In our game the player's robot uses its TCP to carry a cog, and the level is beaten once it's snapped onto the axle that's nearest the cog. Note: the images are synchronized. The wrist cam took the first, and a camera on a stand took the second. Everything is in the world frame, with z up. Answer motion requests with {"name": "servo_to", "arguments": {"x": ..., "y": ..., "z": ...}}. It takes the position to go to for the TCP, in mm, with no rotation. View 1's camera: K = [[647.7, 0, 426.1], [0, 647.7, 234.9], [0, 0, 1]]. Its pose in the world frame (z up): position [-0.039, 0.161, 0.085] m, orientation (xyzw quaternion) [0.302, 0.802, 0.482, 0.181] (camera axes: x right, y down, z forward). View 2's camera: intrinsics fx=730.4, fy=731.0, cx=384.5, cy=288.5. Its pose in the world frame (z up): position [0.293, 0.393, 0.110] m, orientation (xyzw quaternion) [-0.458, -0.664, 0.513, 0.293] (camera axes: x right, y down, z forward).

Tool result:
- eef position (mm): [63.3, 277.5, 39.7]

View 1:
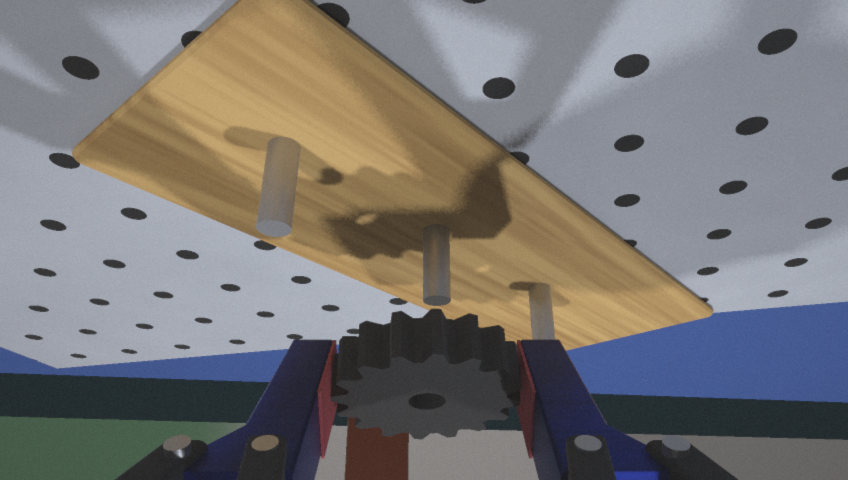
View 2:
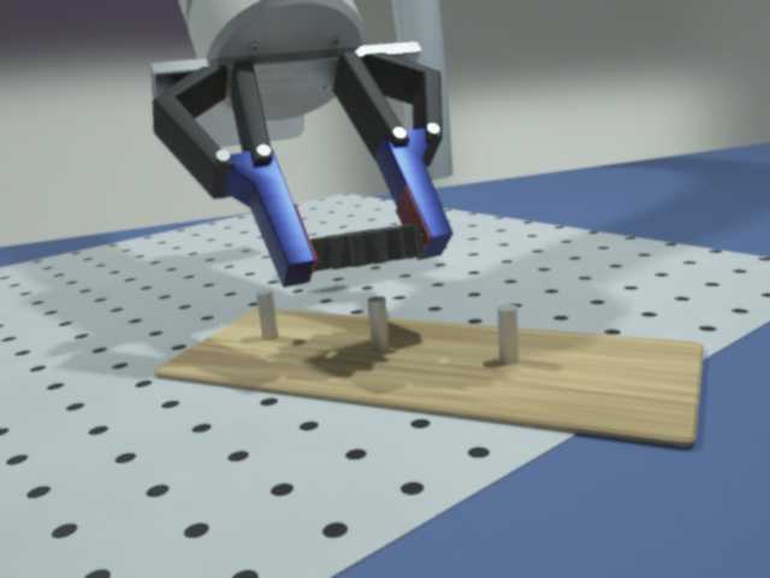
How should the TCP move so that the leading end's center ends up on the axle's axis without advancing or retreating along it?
{"name": "servo_to", "arguments": {"x": 61.5, "y": 279.7, "z": 39.7}}
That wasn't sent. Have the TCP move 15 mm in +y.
{"name": "servo_to", "arguments": {"x": 63.3, "y": 292.5, "z": 39.7}}
